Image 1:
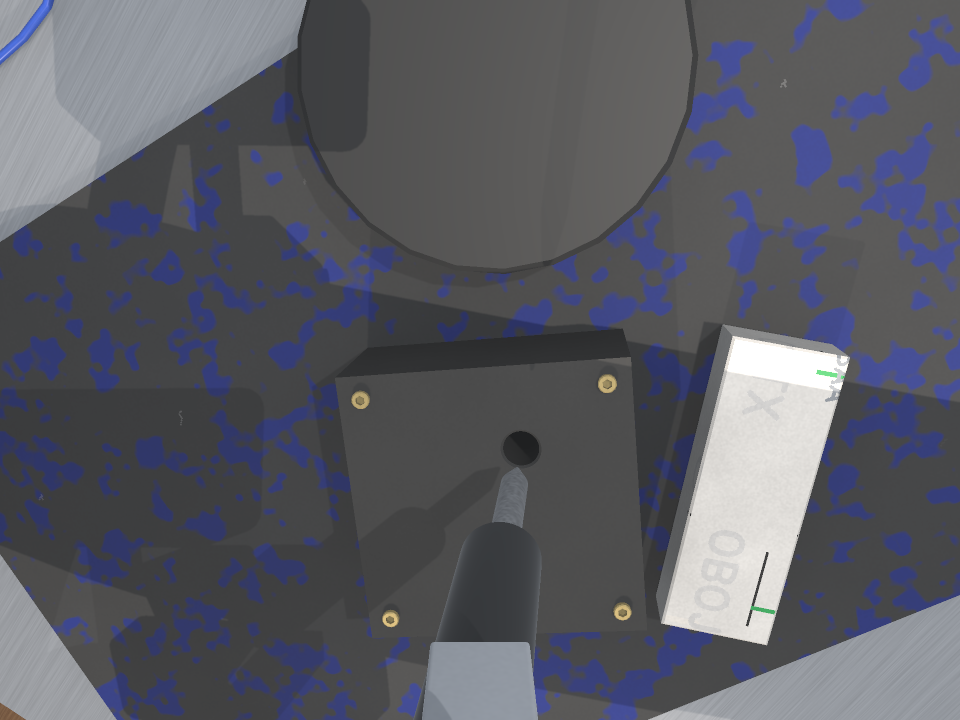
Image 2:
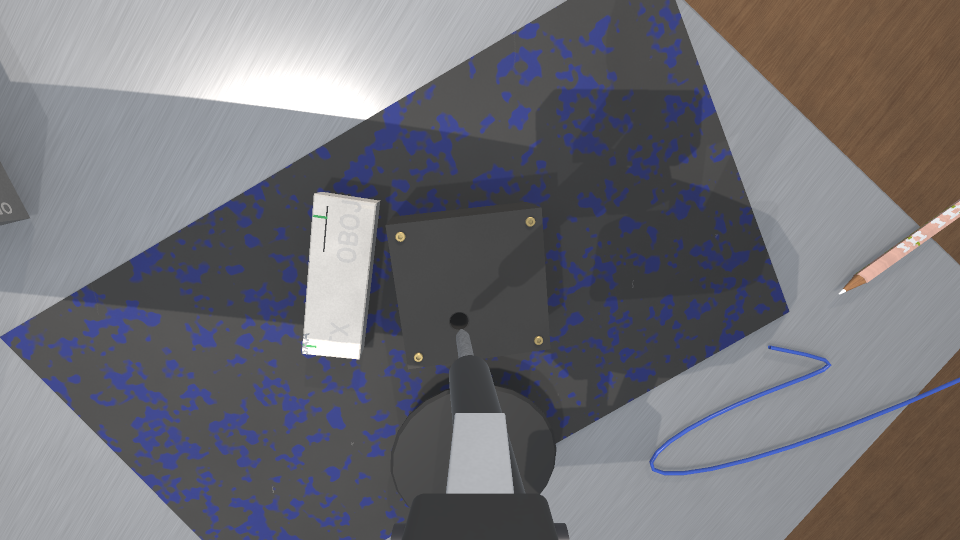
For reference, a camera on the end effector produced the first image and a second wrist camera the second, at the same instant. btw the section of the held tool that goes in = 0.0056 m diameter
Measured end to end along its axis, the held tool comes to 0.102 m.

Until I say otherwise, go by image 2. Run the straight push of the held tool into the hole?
Yes. It's lined up and straight, so push it straight in.
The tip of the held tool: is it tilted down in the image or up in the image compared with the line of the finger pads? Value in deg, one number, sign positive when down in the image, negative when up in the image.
1
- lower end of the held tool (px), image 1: (517, 468)
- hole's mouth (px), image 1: (521, 449)
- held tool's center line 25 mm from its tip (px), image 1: (508, 519)
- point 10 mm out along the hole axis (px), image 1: (518, 464)
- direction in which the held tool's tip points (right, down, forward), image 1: [0.11, -0.25, 0.96]
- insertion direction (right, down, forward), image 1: [0.11, -0.24, 0.97]
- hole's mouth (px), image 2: (459, 321)
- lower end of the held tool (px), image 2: (461, 329)
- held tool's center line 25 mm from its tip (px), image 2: (465, 354)
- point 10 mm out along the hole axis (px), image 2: (460, 329)
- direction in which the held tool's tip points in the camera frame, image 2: [-0.11, -0.23, 0.97]
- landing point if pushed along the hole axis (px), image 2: (459, 320)
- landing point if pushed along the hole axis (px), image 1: (520, 451)
